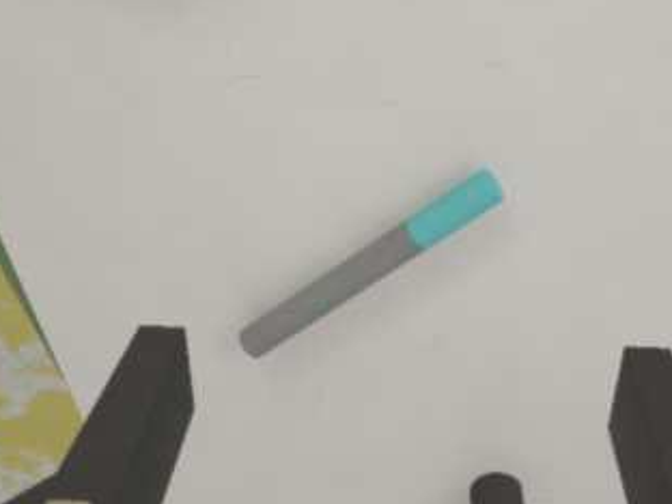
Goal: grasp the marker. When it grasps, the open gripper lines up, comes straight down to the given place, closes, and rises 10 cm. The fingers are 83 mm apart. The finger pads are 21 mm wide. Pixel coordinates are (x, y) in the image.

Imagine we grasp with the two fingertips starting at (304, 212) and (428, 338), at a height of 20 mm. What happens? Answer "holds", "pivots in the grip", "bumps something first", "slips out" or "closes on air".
closes on air
